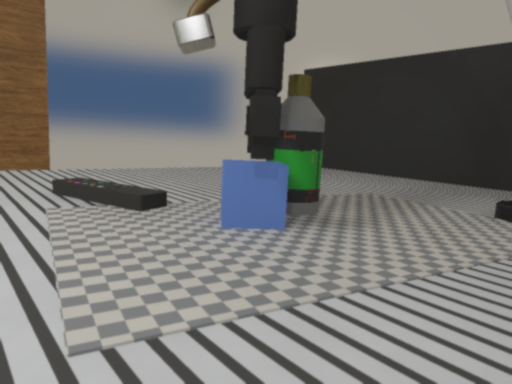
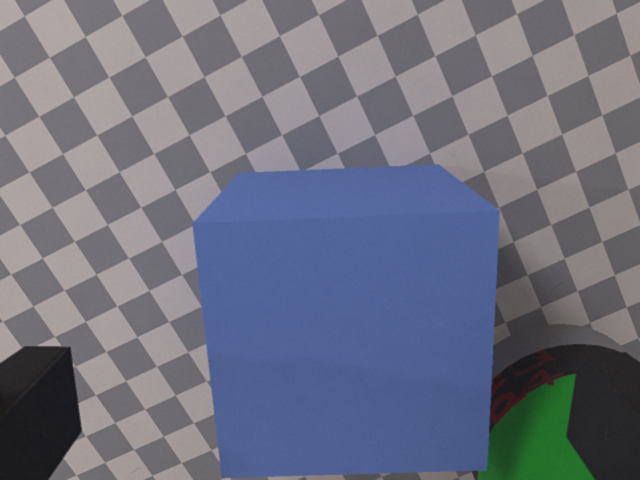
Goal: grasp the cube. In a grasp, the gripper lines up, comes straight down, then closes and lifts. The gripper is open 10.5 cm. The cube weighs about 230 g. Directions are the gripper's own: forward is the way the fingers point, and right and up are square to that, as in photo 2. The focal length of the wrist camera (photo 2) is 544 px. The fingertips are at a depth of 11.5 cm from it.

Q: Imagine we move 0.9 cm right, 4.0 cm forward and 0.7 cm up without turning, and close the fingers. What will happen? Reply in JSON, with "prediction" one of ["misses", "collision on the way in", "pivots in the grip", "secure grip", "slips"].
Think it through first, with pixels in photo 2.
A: Open fingertips: [169, 290] and [546, 294]
Their height above the table: 3.2 cm
Way in: clear.
The fingers overlap it by 3.2 cm from their tips.
Width at the pads: 6.3 cm
Once gripped, the pads press on it head-on.
Weight: about 230 g
Center of mass: [344, 299], 0.2 cm horizontally from the middle of where it's gripped
The pads can hold that.
Answer: {"prediction": "secure grip"}

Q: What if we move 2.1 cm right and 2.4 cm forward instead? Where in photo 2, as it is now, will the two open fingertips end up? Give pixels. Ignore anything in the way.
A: [200, 339] and [615, 343]

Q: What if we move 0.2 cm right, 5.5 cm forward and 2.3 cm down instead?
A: [167, 359] and [494, 362]

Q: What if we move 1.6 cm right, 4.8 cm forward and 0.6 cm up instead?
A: [200, 284] and [558, 287]

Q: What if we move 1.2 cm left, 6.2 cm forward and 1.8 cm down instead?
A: [131, 334] and [447, 337]

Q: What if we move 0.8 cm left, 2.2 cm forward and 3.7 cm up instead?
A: [66, 195] and [519, 199]
